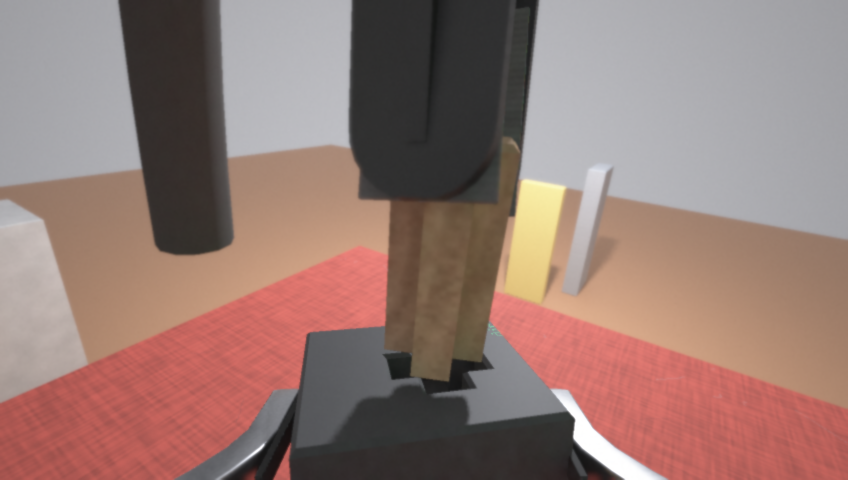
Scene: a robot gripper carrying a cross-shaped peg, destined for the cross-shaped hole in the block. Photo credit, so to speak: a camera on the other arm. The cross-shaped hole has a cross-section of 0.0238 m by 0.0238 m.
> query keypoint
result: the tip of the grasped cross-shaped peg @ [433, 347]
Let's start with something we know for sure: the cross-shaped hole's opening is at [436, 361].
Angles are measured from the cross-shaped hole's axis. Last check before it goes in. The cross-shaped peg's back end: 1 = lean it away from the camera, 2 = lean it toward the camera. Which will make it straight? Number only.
1
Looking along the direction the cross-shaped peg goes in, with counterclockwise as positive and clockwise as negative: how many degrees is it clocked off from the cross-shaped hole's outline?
-17.6°
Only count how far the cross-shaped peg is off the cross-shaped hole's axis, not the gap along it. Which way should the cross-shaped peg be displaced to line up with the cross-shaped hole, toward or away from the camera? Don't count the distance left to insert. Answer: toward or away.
away
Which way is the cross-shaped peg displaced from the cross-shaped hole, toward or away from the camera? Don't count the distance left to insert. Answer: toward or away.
toward
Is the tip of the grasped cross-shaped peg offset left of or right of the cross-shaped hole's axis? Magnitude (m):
Left, 0.0008 m
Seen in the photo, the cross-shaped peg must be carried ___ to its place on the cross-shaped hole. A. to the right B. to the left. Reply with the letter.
A
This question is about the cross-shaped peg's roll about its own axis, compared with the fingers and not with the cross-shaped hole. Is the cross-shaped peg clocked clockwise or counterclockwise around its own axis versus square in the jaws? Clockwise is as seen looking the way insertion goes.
Counterclockwise
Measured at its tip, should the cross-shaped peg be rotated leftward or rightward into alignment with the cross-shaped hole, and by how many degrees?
Rightward, 4.2°
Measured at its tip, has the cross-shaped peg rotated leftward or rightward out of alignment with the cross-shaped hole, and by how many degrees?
Leftward, 4.2°
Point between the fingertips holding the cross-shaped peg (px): [445, 209]
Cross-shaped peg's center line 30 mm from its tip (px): [446, 229]
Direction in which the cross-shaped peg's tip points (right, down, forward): [-0.07, 0.89, 0.46]
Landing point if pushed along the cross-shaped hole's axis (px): [432, 375]
